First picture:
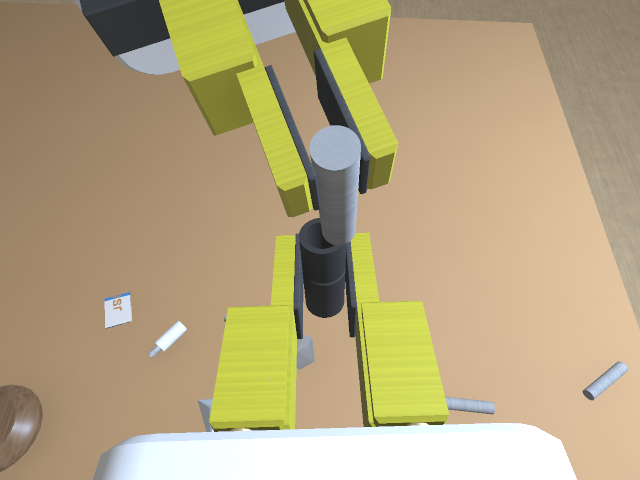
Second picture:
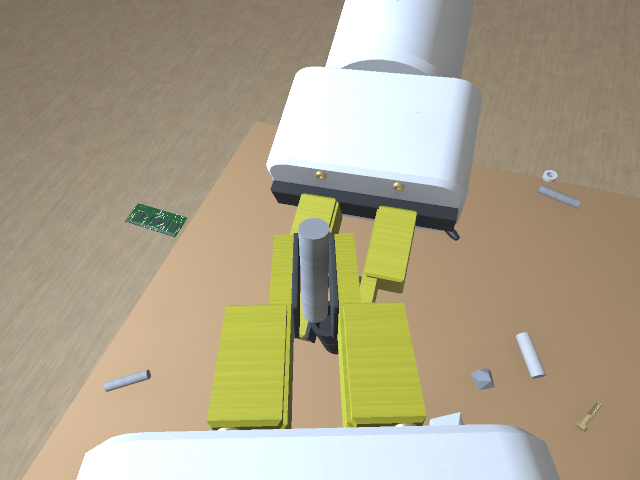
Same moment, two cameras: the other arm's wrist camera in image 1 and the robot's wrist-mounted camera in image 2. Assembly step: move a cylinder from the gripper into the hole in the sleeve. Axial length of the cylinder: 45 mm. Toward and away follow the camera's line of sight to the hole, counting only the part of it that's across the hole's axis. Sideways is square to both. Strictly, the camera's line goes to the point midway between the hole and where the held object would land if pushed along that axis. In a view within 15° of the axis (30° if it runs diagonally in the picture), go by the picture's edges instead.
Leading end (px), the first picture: [338, 229]
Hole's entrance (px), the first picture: [322, 235]
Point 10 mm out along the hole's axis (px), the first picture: [321, 212]
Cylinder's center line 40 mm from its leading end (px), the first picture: [335, 161]
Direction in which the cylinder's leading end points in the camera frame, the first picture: [0.06, 0.32, 0.94]
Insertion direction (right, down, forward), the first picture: [0.03, 0.64, 0.77]
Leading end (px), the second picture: [315, 312]
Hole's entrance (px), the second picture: [327, 318]
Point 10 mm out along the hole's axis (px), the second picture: [324, 311]
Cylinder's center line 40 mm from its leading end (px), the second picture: [314, 240]
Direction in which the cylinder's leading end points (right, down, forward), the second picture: [0.00, 0.71, 0.71]
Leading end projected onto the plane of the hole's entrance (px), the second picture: [316, 314]
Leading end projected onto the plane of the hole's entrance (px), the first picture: [338, 236]
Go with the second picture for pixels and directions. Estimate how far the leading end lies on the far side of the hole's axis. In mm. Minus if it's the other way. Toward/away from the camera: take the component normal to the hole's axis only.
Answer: 4
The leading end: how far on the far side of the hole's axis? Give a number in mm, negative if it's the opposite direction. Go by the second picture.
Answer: 4
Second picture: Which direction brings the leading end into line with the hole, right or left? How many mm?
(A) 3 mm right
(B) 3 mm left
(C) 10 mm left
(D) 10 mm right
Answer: A
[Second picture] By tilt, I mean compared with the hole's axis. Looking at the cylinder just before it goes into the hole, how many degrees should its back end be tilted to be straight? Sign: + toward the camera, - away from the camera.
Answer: +14°
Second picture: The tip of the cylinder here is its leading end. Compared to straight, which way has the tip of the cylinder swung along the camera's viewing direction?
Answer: Toward the camera
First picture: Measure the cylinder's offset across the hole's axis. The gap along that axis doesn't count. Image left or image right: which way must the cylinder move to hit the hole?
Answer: Image left
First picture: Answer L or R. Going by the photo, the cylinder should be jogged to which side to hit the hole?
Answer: L
